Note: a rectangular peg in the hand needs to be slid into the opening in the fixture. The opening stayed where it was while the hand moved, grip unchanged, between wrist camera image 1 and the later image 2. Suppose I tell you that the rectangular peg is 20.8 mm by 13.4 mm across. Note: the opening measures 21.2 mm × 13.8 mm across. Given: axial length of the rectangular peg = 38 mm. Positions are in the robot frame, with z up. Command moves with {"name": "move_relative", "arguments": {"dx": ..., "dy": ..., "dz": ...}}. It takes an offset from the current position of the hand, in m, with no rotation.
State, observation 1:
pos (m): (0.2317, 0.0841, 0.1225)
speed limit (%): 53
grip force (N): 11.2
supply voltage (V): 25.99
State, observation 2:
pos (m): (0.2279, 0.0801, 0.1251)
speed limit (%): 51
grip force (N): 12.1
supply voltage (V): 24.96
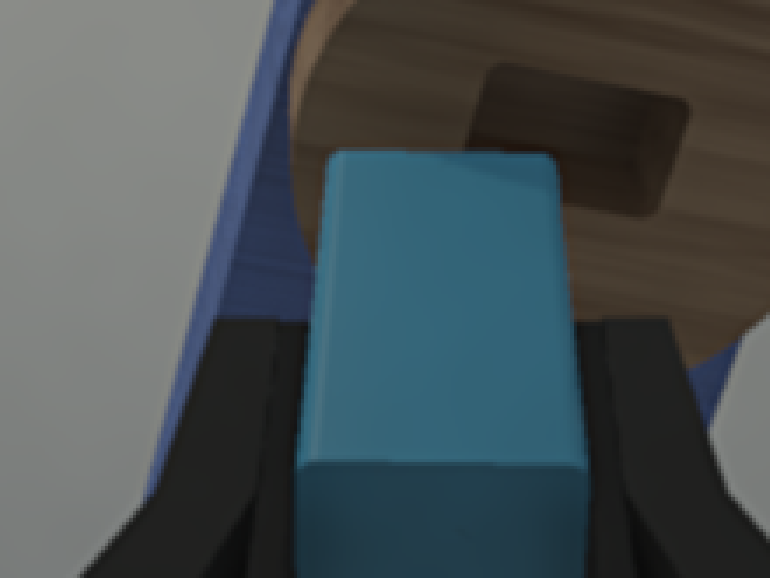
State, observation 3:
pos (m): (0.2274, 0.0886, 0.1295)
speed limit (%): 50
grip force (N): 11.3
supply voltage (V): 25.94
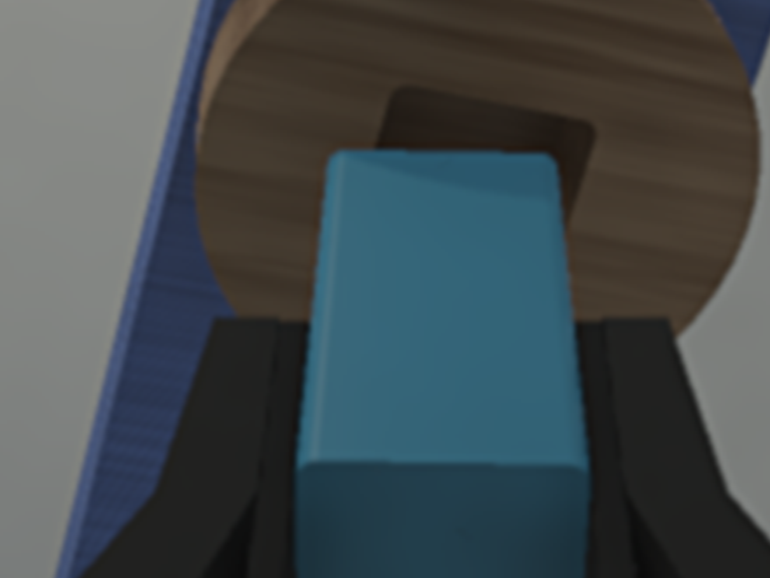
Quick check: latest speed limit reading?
50%

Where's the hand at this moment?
(0.2274, 0.0886, 0.1295)

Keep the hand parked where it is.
{"name": "move_relative", "arguments": {"dx": 0.0000, "dy": 0.0000, "dz": 0.0000}}
